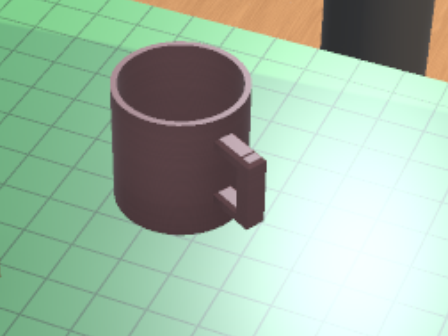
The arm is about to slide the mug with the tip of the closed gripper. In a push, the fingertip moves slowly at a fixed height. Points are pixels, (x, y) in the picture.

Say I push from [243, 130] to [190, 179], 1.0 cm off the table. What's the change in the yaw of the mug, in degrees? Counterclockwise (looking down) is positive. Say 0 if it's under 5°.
0
